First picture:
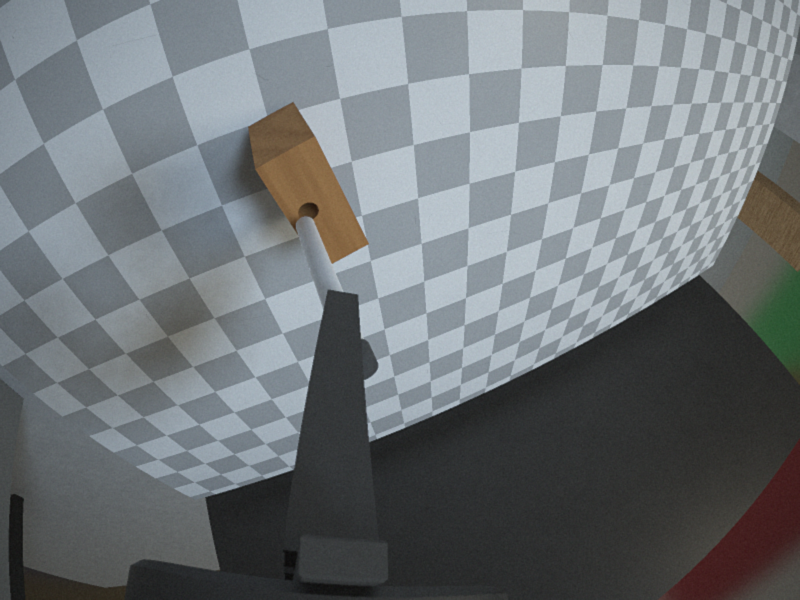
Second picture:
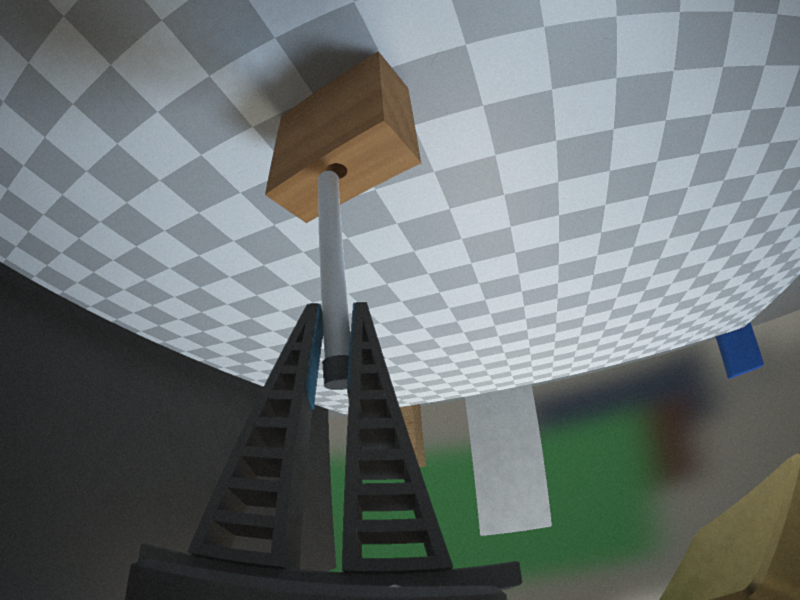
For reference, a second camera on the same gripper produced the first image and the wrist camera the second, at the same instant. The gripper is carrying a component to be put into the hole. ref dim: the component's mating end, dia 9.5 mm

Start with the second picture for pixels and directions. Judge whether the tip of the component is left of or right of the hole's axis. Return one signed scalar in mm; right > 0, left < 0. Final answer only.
-3.7
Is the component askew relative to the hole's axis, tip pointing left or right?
left
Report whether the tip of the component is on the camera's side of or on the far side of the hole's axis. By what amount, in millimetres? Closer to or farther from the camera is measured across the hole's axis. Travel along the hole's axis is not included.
camera's side, 2.4 mm
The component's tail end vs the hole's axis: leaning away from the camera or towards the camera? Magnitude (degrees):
towards, 2.4°
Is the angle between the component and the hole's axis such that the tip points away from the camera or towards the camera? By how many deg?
away, 2.4°
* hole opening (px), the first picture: [308, 211]
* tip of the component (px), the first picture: [304, 224]
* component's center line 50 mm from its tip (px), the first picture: [326, 282]
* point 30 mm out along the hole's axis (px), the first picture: [321, 244]
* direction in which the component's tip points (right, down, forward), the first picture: [-0.36, -0.61, 0.70]
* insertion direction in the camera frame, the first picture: [-0.38, -0.66, 0.65]
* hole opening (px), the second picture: [336, 171]
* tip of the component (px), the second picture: [328, 177]
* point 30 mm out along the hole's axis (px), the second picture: [334, 219]
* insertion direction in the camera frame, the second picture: [-0.08, -0.89, 0.45]
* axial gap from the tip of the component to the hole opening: 7.0 mm
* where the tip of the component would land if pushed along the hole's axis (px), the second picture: [328, 167]
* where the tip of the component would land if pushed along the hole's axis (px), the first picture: [302, 217]
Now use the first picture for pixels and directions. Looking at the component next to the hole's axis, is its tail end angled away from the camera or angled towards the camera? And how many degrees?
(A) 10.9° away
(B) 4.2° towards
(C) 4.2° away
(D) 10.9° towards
B
